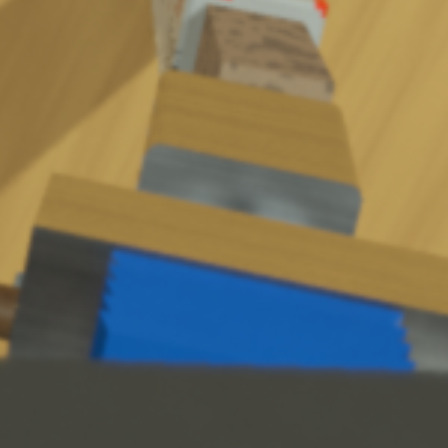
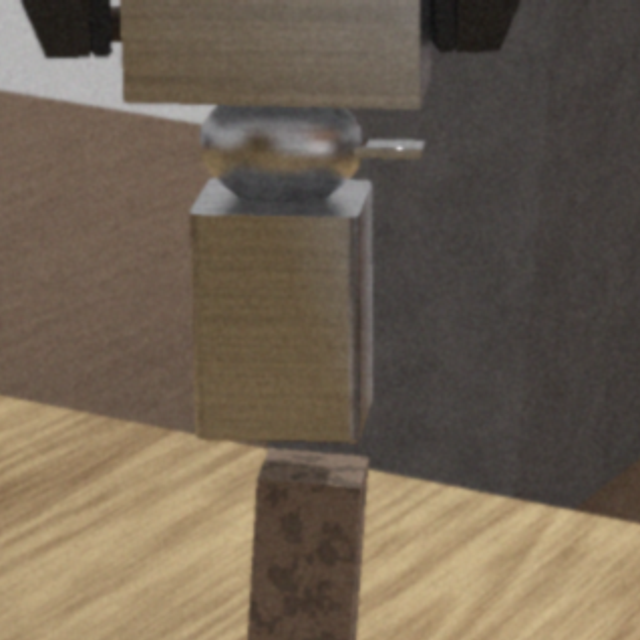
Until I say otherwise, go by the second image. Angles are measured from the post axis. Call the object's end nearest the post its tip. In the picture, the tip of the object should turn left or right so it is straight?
left
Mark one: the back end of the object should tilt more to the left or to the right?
right
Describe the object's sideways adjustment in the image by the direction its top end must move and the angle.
Right, 4°
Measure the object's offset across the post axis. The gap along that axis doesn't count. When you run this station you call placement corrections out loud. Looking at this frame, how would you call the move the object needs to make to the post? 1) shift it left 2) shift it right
2
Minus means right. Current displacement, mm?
3.1 mm
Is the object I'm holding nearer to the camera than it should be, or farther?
It's nearer than it should be.
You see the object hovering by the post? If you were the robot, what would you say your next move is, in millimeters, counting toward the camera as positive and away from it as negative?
-2.7 mm
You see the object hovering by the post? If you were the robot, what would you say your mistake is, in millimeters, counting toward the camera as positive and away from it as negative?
+2.7 mm
